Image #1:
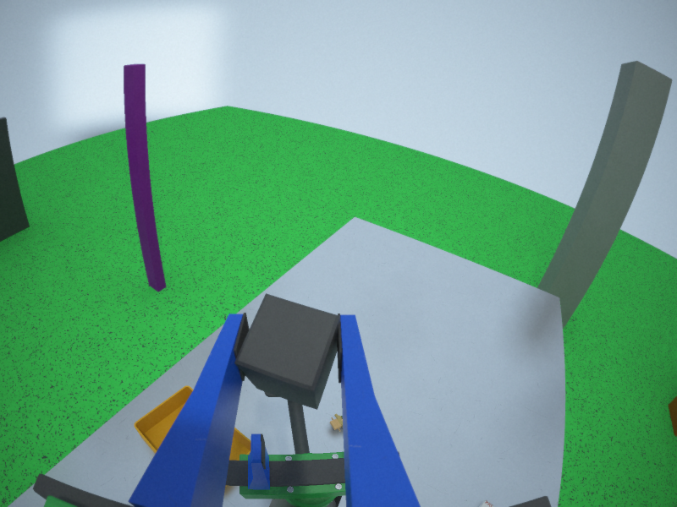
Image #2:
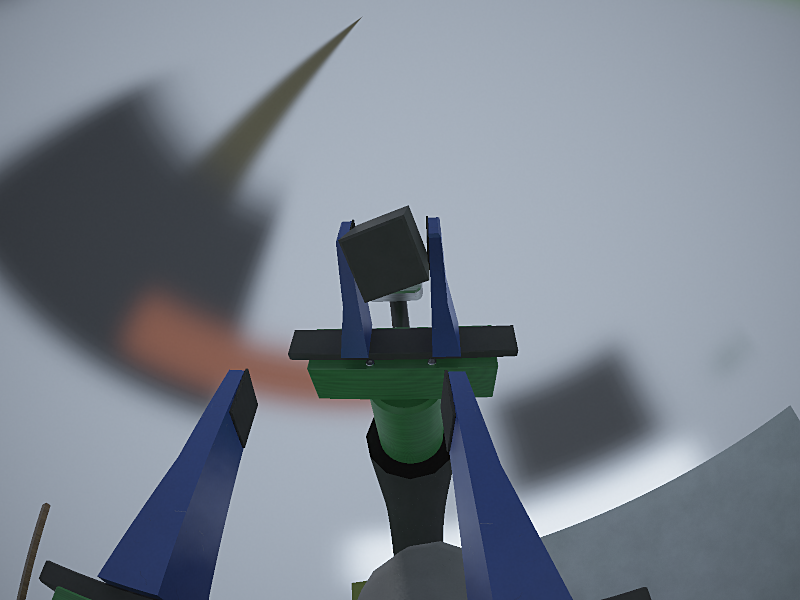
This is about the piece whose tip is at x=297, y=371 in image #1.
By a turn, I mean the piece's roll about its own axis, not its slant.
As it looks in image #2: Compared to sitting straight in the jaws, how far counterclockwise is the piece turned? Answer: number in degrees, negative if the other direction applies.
18
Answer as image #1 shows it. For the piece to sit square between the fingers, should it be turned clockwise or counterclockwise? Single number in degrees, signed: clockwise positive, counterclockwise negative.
-18
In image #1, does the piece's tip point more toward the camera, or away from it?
away
